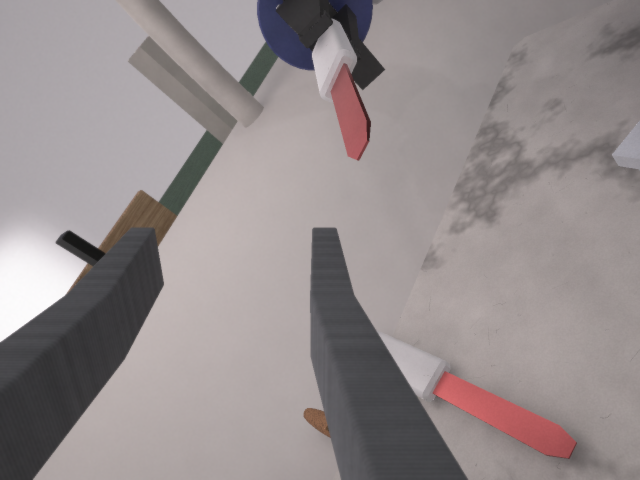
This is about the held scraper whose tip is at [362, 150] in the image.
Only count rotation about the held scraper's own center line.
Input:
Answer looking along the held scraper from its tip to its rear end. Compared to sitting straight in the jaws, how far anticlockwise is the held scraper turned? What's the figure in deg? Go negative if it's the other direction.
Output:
23
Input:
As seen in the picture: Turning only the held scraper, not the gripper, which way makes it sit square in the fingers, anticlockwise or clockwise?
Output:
Clockwise
